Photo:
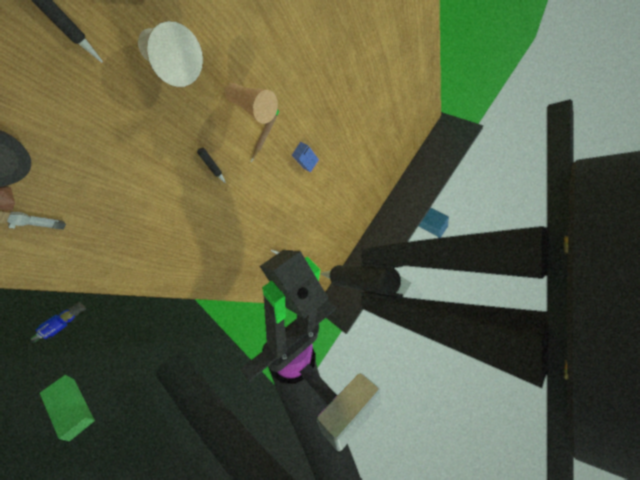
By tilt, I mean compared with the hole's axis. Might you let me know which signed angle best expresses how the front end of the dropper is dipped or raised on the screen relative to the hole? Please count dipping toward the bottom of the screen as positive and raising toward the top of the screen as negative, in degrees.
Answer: +3°
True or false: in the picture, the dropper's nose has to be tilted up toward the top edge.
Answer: True
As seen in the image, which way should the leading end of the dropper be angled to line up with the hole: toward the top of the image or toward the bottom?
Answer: top
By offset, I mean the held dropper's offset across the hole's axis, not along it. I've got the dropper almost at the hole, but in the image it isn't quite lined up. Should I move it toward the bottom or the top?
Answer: bottom
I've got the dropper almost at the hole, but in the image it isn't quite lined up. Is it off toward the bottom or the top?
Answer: top
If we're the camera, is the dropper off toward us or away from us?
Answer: away from us
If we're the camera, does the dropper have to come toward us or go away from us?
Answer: toward us
